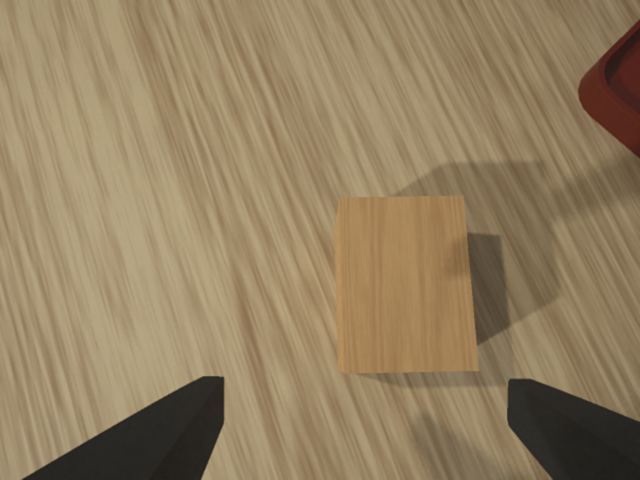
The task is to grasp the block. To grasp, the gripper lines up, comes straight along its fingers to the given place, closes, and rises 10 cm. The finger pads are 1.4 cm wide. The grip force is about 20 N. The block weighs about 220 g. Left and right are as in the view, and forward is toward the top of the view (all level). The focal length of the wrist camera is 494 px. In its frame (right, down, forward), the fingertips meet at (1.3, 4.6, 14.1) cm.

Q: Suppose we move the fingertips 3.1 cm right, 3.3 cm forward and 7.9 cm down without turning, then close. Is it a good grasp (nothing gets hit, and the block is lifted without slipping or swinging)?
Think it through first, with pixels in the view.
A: Open fingertips: (327, 307) and (504, 309)
Their height above the table: 7.6 cm
Way in: clear.
Between the pads: nothing. They close 0.6 cm short of it.
Answer: No.

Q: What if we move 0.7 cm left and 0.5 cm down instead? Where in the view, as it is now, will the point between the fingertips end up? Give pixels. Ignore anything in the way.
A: (339, 398)

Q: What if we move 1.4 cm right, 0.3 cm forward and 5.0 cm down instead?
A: (388, 379)

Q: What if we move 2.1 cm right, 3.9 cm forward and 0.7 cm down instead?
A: (427, 268)

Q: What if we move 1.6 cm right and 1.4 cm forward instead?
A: (419, 349)

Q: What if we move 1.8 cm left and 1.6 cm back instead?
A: (304, 460)

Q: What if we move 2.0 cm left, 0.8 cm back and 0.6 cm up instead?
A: (295, 433)
